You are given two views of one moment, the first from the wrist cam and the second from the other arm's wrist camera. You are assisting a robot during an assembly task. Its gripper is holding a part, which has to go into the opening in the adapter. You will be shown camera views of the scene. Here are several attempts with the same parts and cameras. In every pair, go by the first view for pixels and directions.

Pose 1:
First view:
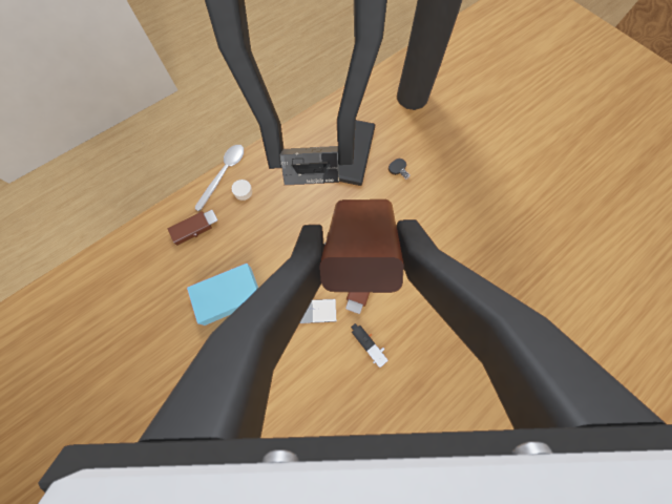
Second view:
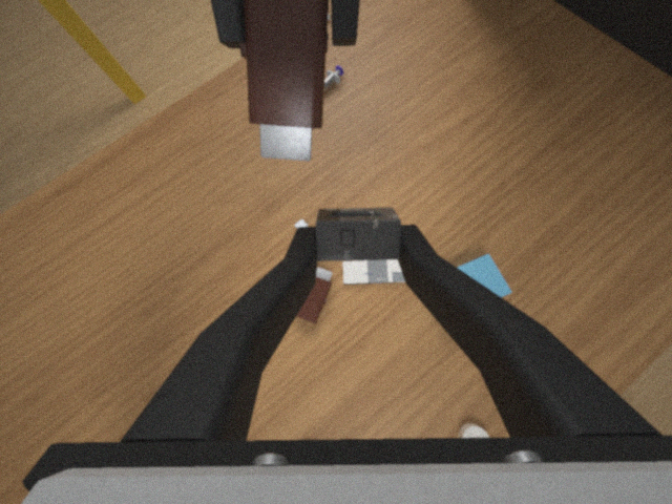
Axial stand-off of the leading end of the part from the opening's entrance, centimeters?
1.9 cm

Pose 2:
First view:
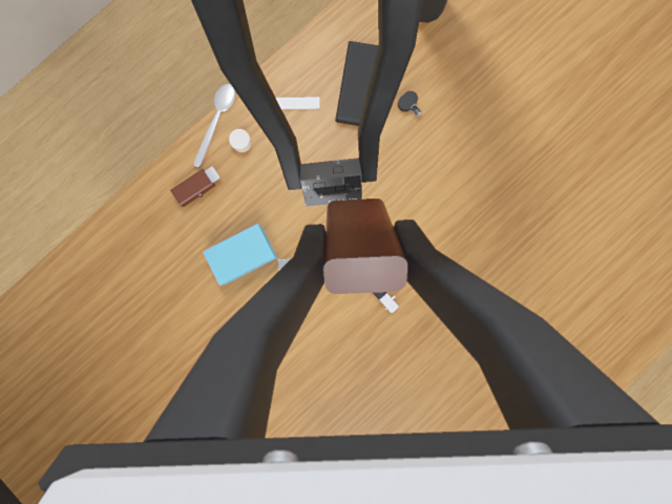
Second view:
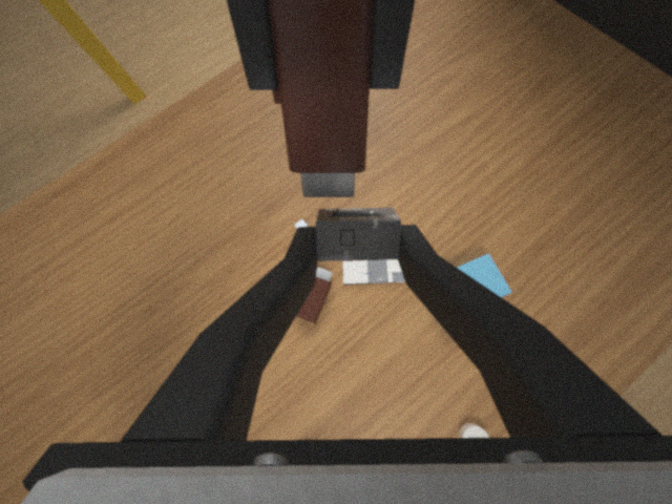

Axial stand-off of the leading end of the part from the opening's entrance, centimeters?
0.7 cm
